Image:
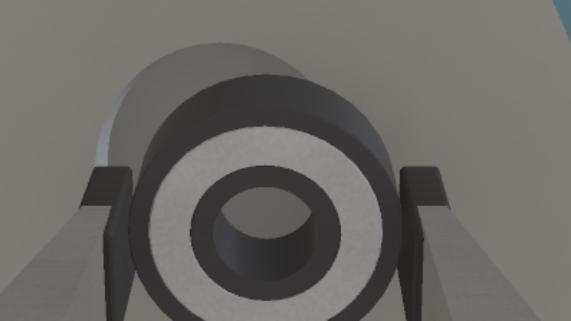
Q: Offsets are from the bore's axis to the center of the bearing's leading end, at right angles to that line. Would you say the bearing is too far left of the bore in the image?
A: No

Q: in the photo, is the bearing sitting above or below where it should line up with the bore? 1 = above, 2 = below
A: 2

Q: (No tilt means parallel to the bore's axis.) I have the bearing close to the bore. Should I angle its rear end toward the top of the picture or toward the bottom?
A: Top

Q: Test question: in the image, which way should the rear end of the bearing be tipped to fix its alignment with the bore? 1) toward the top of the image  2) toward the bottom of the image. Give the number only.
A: 1

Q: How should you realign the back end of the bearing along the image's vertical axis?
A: Tilt it up
